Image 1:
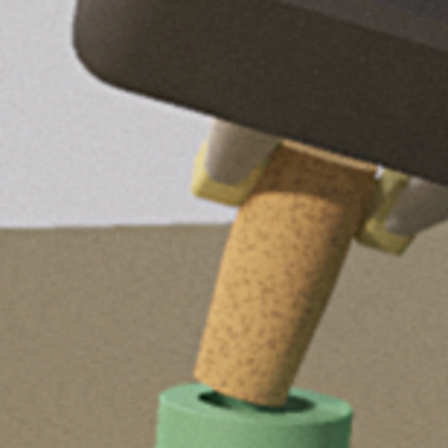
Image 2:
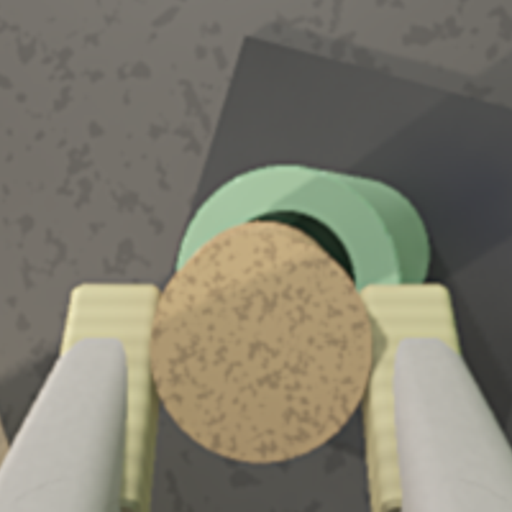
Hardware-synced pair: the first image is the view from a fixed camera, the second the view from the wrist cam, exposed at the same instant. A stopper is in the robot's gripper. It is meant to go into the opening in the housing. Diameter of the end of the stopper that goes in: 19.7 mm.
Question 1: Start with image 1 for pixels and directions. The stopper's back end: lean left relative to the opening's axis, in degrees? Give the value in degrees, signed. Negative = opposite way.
-14

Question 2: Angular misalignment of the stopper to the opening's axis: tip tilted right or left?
Left
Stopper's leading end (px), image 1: (239, 388)
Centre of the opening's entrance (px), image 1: (256, 401)
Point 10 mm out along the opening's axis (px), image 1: (261, 344)
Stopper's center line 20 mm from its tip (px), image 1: (276, 279)
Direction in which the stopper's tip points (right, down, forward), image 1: [-0.29, 0.92, 0.27]
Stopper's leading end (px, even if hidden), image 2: (260, 279)
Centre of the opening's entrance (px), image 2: (285, 281)
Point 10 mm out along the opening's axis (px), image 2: (269, 288)
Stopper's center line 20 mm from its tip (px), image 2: (260, 303)
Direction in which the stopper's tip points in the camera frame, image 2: [0.00, 0.11, 0.99]
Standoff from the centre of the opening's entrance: 2.0 mm
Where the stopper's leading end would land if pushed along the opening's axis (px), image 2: (264, 278)
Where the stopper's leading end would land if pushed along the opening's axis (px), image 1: (238, 400)
